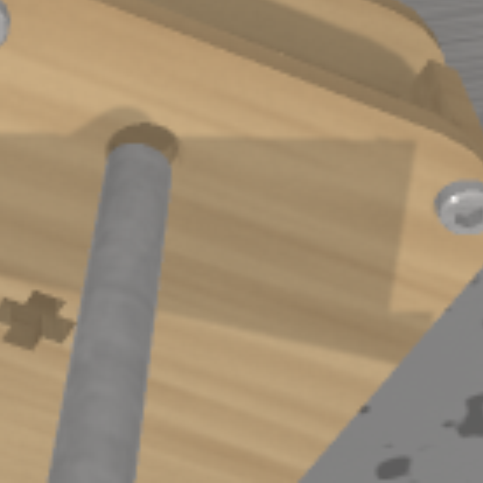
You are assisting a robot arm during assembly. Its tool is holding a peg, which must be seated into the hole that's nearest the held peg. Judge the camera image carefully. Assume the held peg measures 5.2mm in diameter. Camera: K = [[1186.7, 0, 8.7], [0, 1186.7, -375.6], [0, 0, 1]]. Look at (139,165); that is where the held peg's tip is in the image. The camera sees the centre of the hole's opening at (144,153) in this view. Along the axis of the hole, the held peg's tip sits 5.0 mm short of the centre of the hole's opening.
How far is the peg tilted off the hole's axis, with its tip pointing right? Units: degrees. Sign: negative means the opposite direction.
11
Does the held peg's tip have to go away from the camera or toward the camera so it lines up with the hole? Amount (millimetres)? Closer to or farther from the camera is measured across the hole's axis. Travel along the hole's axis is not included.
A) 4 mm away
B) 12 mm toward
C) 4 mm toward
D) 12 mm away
A
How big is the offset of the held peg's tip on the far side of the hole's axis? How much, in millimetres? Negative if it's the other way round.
-4
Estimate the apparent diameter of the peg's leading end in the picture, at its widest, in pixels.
67 px
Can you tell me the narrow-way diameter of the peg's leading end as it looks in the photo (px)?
48 px
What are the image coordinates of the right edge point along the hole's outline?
(178,151)
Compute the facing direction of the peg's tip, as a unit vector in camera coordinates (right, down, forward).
[0.22, -0.38, 0.90]
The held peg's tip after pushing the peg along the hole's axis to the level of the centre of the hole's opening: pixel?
(135,117)
